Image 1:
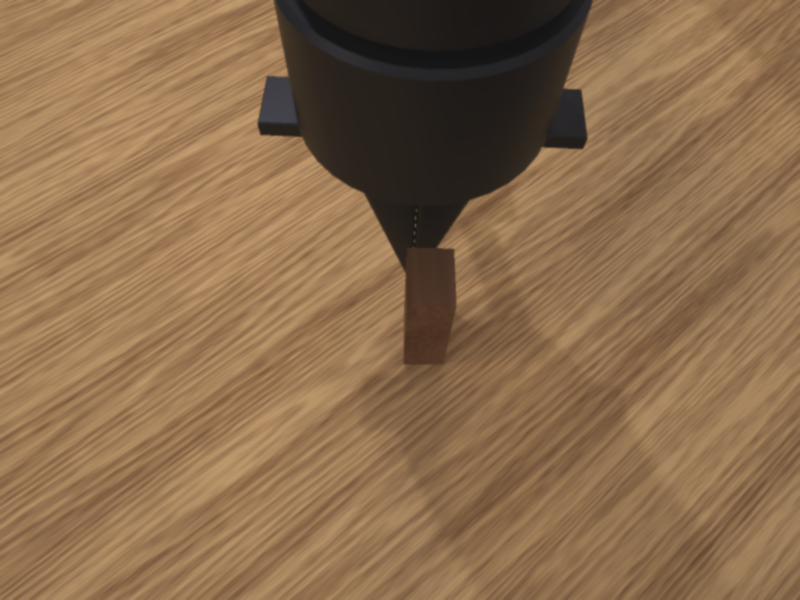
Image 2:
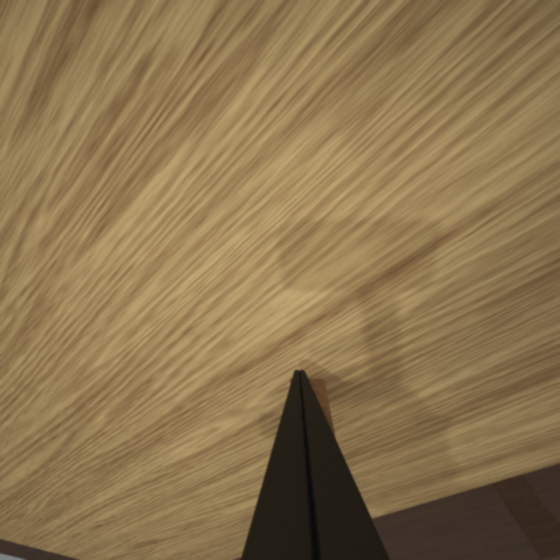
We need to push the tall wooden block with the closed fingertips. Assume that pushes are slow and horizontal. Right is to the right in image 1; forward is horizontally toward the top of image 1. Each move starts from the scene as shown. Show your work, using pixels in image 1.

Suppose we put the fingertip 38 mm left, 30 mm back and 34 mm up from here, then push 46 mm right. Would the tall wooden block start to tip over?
Center of mass: [426, 311]
Path: [321, 294] to [436, 295]
The push is 46 mm up, and the edge of the base is 9 mm past the center of mass.
Tipping takes table friction over about 0.2, and most tables have more.
Answer: Yes.

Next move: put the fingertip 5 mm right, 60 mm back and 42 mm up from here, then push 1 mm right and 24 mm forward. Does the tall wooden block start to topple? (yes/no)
Center of mass: [426, 311]
Path: [432, 357] to [433, 299]
The push is 53 mm up, and the edge of the base is 12 mm past the center of mass.
Tipping takes table friction over about 0.2, and most tables have more.
Answer: yes
